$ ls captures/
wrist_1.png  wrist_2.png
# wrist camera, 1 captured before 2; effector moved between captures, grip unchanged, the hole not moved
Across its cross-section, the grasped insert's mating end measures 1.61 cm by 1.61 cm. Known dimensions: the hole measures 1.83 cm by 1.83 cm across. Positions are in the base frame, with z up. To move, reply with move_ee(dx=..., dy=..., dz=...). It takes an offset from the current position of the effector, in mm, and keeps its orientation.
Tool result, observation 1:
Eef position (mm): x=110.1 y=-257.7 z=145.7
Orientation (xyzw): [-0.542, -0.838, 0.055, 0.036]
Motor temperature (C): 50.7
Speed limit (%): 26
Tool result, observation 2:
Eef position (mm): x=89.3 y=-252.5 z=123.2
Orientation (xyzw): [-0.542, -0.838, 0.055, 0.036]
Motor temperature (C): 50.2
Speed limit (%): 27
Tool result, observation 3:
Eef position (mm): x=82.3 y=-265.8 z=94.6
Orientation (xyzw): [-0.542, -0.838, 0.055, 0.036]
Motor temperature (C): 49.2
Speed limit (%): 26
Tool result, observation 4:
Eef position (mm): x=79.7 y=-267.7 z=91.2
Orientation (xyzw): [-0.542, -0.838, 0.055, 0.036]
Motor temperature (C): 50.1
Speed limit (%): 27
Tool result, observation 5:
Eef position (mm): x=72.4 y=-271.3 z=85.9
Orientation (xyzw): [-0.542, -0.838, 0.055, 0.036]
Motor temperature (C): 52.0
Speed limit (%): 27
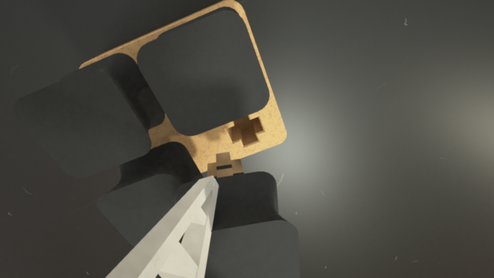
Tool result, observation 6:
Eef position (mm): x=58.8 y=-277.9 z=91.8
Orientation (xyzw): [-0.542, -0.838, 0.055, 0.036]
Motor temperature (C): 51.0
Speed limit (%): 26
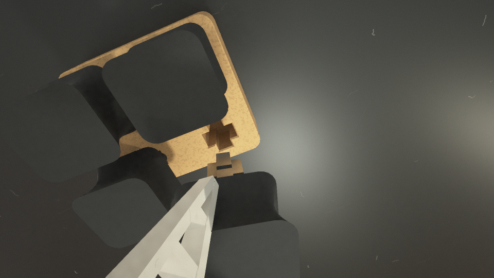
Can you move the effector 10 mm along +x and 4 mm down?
move_ee(dx=10.0, dy=0.0, dz=-4.0)
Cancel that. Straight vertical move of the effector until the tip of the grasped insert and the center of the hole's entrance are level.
move_ee(dx=0.0, dy=0.0, dz=-24.2)
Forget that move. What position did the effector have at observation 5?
x=72.4 y=-271.3 z=85.9
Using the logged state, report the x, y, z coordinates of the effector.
x=58.8 y=-277.9 z=91.8
